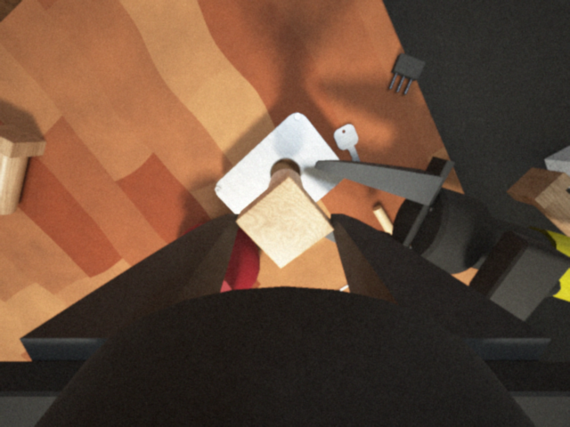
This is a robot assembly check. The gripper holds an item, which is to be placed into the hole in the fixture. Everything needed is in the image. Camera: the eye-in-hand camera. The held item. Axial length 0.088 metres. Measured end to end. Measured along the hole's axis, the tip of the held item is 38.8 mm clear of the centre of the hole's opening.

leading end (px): [285, 185]
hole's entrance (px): [285, 174]
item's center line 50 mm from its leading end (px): [285, 202]
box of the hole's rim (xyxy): [270, 158, 300, 188]
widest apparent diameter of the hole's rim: 30 px
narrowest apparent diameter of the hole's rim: 30 px
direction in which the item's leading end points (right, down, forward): [0.01, -0.32, 0.95]
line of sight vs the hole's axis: 9 degrees
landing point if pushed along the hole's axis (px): [285, 177]
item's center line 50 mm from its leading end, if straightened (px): [286, 201]

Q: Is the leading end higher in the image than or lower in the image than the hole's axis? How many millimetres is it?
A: lower, 3 mm

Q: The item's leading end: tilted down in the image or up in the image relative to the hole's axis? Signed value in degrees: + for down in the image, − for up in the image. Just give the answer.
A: -1

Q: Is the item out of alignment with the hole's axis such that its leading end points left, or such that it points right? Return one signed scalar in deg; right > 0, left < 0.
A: 0
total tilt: 1 degree
